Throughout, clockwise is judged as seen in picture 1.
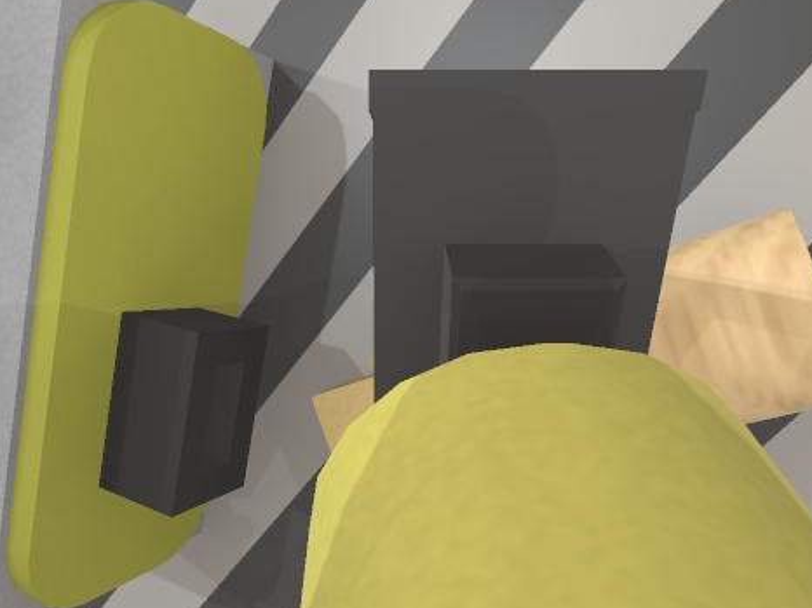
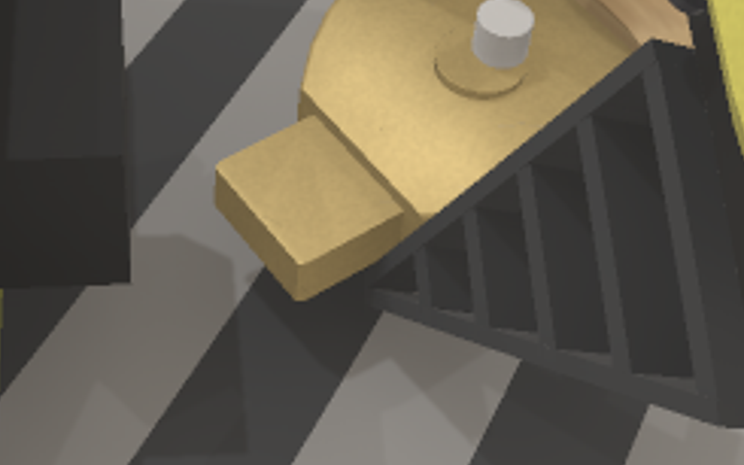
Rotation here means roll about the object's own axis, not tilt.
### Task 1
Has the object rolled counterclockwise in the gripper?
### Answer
no
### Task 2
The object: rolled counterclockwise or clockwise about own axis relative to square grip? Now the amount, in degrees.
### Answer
19 degrees clockwise
